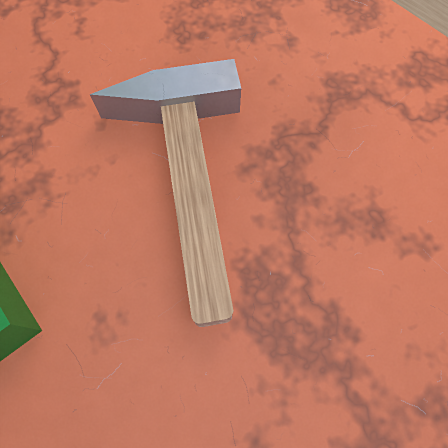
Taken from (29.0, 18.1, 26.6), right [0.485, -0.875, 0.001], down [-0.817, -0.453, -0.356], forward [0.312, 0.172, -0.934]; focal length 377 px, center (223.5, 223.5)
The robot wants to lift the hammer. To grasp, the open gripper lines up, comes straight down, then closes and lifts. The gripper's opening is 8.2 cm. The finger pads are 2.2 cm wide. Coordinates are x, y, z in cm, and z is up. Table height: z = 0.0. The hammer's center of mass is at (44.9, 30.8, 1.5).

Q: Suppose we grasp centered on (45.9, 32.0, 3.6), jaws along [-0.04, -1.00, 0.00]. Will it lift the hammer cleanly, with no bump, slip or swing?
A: No.
